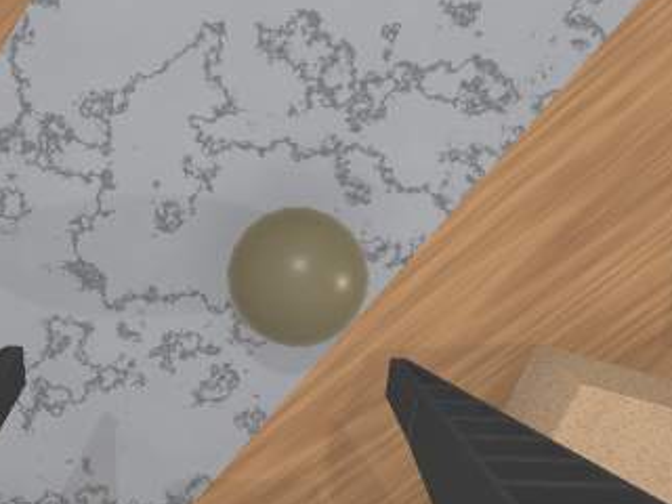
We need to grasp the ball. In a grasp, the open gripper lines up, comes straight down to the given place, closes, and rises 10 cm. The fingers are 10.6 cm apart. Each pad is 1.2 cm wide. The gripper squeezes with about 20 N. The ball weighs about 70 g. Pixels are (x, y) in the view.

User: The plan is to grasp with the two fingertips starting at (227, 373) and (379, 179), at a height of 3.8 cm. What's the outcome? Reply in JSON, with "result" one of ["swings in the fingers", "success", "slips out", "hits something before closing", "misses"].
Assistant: {"result": "success"}
